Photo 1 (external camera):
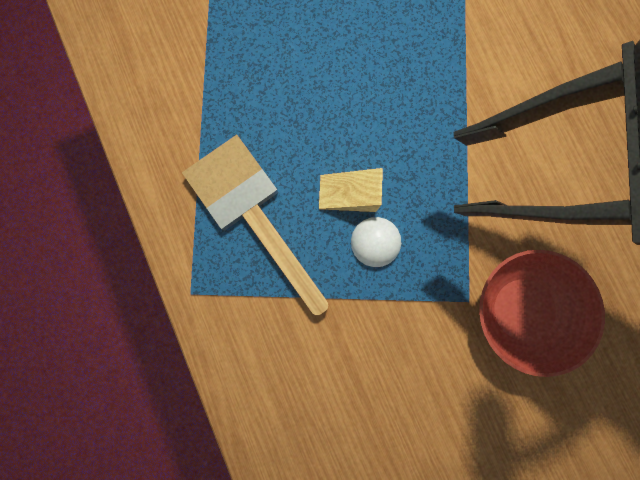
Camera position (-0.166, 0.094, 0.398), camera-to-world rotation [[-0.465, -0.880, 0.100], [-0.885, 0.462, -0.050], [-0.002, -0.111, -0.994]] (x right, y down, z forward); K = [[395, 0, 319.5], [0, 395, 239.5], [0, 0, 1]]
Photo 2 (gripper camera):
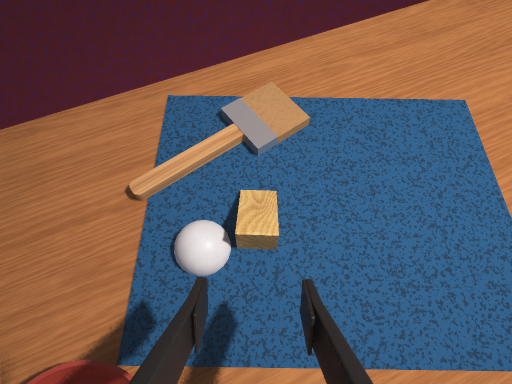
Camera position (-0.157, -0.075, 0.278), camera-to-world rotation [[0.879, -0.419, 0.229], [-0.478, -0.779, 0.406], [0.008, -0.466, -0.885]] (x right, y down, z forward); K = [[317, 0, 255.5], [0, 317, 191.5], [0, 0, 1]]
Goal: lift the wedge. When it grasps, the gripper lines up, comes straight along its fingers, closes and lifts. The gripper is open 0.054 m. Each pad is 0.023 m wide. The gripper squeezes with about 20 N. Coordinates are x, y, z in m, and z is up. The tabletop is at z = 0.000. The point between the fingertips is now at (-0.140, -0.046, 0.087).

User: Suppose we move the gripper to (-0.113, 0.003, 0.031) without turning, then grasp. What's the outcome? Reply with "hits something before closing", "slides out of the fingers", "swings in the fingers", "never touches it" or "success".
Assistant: success
